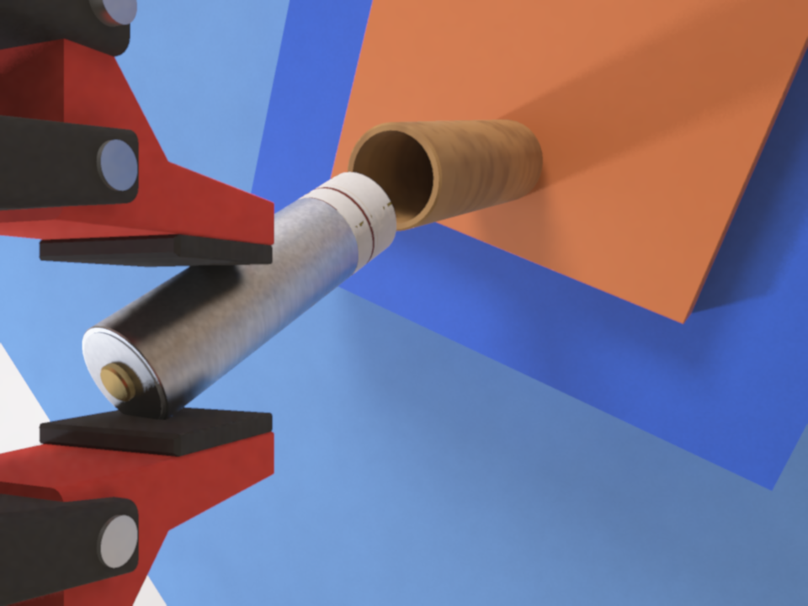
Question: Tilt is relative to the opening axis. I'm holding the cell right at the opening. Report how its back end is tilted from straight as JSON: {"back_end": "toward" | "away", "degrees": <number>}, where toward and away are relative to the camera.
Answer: {"back_end": "away", "degrees": 9}

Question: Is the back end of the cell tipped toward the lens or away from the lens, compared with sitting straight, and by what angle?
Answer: Away from the lens, 9°

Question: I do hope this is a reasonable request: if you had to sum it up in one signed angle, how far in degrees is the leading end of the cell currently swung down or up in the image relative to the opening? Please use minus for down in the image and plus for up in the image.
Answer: +16°

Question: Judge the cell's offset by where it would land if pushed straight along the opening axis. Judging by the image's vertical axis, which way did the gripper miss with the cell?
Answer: Down

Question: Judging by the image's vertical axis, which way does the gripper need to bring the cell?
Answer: Up
